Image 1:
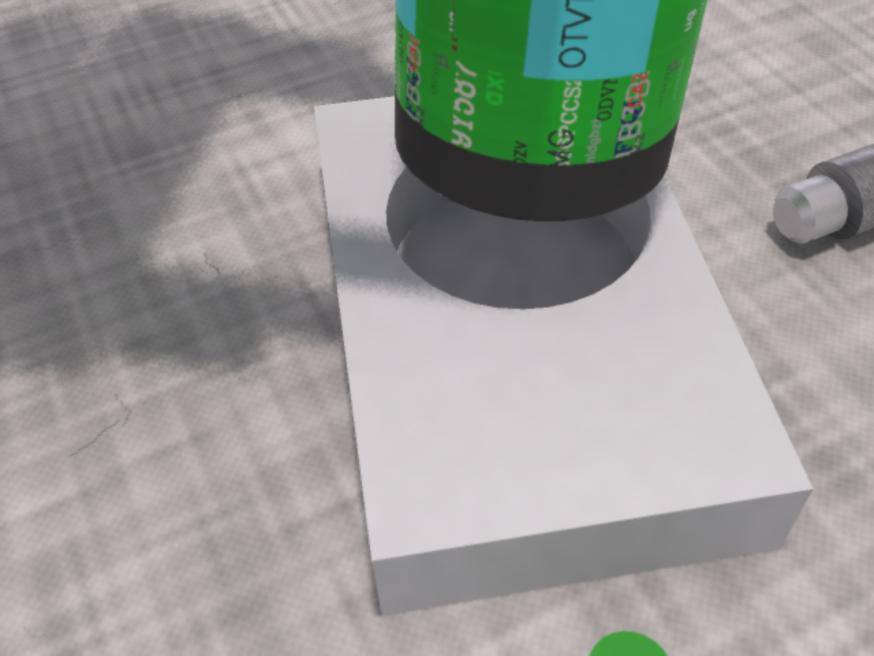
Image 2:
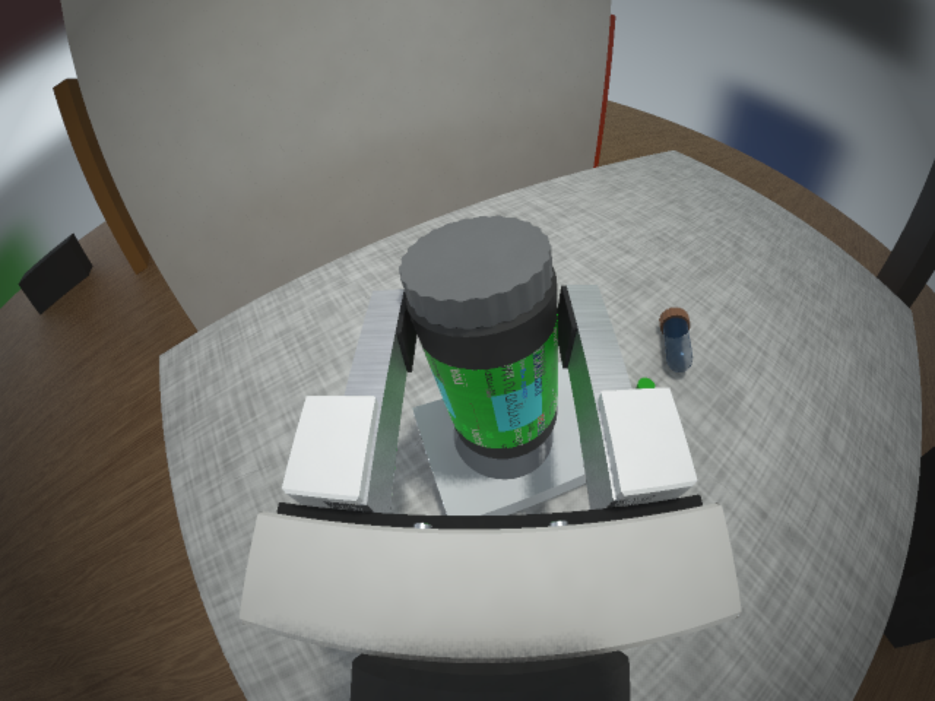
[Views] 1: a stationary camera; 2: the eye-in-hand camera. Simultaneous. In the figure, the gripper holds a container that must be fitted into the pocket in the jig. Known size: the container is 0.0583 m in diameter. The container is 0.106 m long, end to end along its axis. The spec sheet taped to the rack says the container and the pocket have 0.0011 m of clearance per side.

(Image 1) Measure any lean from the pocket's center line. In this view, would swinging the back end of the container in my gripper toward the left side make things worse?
No

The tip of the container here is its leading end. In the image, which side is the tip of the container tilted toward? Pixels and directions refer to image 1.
Left

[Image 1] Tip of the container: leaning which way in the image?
Left

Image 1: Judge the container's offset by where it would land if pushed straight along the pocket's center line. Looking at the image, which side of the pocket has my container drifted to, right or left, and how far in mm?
Right, 2.2 mm

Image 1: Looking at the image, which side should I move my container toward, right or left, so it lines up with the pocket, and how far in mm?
Left, 2.2 mm

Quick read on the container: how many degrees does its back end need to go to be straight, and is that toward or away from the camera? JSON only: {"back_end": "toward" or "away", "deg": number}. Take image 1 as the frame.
{"back_end": "toward", "deg": 8.6}

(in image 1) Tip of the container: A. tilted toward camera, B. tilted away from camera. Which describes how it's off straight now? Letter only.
A

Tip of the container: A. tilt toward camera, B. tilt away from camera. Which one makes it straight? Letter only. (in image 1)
B
